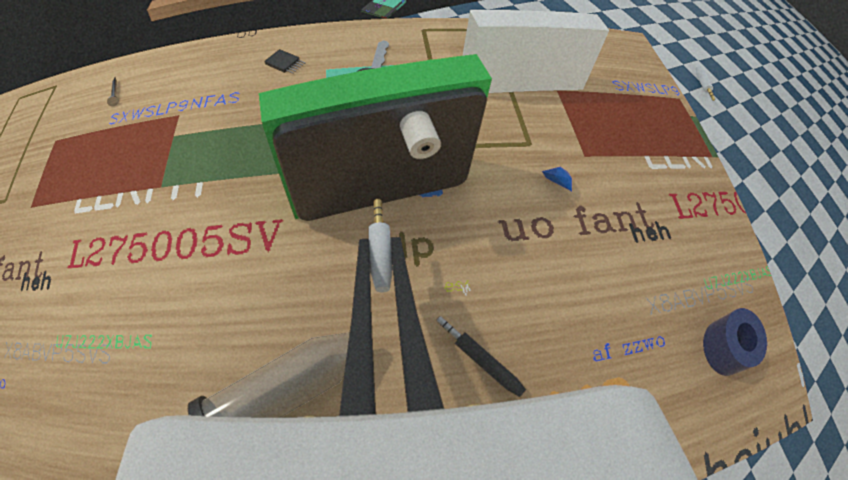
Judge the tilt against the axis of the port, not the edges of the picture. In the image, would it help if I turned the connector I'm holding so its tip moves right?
No
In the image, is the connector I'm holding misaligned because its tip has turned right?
Yes
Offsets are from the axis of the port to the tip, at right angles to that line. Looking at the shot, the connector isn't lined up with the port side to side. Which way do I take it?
Right
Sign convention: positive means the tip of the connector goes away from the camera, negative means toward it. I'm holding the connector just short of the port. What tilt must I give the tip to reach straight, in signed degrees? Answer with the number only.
-4.7
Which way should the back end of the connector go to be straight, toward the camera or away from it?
Away from the camera, by 4.7°.
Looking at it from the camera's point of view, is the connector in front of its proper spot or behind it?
behind
